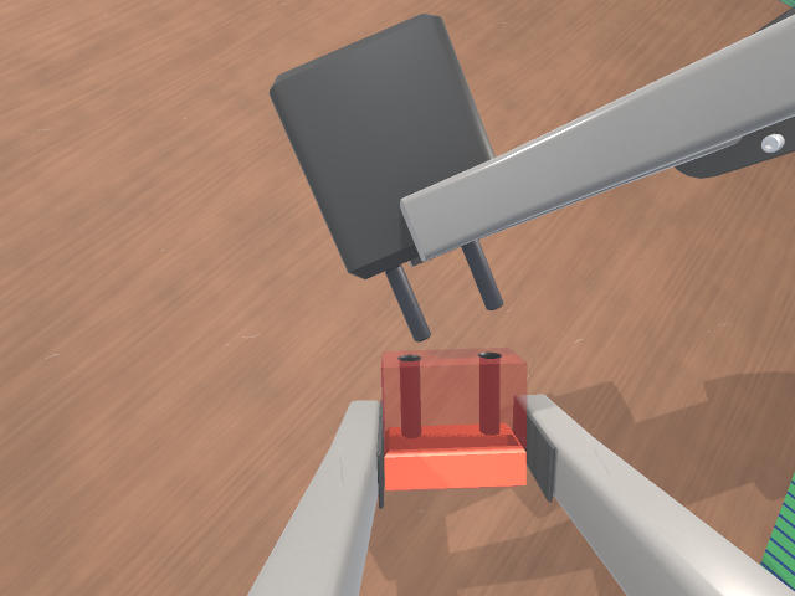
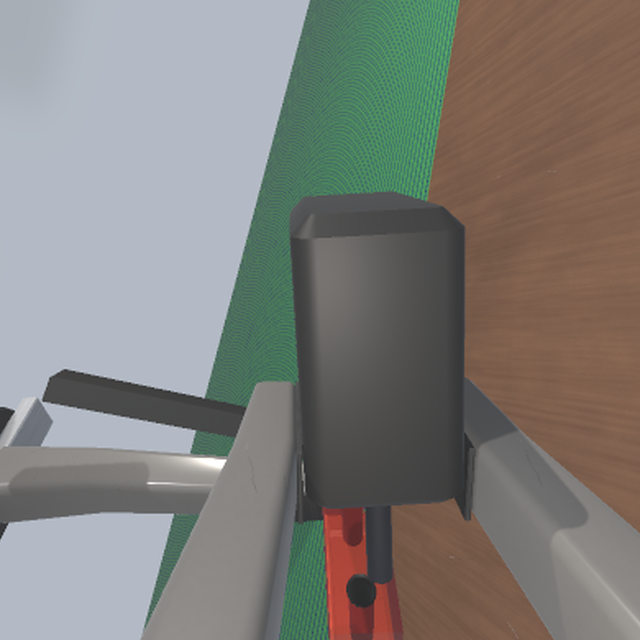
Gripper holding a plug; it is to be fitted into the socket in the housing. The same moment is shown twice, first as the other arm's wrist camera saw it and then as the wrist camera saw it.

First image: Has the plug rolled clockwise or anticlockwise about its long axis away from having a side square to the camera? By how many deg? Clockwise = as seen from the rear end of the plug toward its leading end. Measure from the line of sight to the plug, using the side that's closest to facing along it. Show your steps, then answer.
Across its leading end, its midline runs from (415, 342) to (503, 304)
Square to the camera, that would run from (415, 340) to (505, 305)
So it's rolled about 8° anticlockwise
=> Anticlockwise, 8°

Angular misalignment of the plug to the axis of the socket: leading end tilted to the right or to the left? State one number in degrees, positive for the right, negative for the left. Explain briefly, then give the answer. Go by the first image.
Leading end at (459, 323)
50 mm back along its center line: (376, 124)
If it were straight, that would be at (457, 104)
The difference has a component of 80.2 px to the left
At about 4.43 px/mm, that's 80.2 / 4.43 = 18.1 mm
Its rear end leans asin(18.1 / 50) = 21° that way, so its leading end points to the right
=> +21

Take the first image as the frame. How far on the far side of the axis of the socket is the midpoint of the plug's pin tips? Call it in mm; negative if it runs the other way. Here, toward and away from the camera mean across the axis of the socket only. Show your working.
The first image: leading end at (459, 323), socket at (449, 356)
The second image: leading end at (370, 531), socket at (355, 536)
Let g be the gap along the axis, d the offset away from the first image's camera, and s the offset to the right in the first image
s ≈ 2.5 mm
In the first image it looks 7.9 mm out along the axis: 0.96 g + 0.28 d = 7.9
In the second image it looks 2.8 mm across the axis (right is positive): 1.0 d - 0.09 s = 2.8
Solving: g = 7.3 mm, d = 3.0 mm
=> +3.0

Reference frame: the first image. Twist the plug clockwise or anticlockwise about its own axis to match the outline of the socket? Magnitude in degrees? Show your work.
Across its leading end, its midline runs from (415, 342) to (503, 304)
Matched to the socket, that would run from (415, 342) to (504, 304)
So it's rolled about 2° anticlockwise
=> Clockwise, 2°
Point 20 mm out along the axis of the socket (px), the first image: (448, 272)
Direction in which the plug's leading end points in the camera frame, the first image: [0.39, 0.91, 0.10]
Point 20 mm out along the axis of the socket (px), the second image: (354, 478)
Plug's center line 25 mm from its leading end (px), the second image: (366, 410)
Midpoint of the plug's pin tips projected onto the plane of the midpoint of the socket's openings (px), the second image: (370, 551)
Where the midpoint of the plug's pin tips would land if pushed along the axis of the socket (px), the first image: (459, 353)
